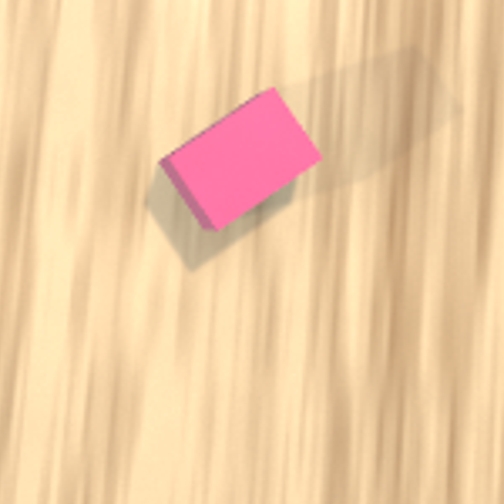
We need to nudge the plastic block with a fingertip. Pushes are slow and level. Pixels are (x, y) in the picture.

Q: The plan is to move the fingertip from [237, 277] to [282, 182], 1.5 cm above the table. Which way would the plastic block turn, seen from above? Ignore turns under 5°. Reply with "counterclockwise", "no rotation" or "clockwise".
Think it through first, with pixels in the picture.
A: In the picture, it goes mostly up.
The center of mass is at [237, 159].
The push's line passes right of the center of mass.
Pushing up, right of the center of mass, turns it counterclockwise.
Answer: counterclockwise
